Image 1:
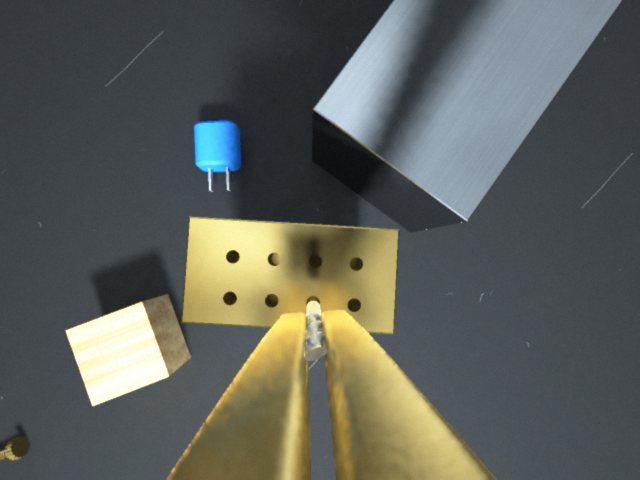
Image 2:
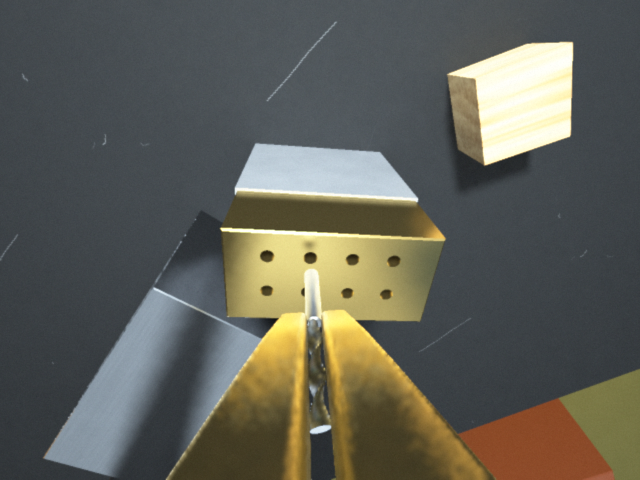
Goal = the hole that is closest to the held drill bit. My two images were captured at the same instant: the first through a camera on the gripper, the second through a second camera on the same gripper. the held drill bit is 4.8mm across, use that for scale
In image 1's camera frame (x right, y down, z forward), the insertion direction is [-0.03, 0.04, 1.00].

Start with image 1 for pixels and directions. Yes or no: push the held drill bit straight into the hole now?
Yes. It's lined up and straight, so slide it straight in.

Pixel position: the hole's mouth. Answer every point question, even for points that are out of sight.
[313, 302]

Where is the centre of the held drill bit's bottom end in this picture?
[313, 307]

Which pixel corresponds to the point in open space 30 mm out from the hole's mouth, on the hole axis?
[313, 317]

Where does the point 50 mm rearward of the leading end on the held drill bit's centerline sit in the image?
[315, 345]

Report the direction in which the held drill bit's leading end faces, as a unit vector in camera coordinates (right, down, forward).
[-0.03, 0.04, 1.00]

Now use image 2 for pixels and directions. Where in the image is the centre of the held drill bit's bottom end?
[311, 273]

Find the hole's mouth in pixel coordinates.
[310, 258]

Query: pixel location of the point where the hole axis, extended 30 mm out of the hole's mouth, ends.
[313, 311]

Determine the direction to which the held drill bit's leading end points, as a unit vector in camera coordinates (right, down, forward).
[-0.06, -0.49, 0.87]

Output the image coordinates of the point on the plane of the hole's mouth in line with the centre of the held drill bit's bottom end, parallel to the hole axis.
[310, 258]

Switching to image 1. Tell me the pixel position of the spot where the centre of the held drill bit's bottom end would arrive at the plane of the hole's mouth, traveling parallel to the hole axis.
[313, 302]

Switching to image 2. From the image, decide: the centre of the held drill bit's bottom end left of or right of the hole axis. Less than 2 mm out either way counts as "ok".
ok

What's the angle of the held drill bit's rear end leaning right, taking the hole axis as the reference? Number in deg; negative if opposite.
0.0

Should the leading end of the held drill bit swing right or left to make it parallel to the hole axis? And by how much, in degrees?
0.0 degrees
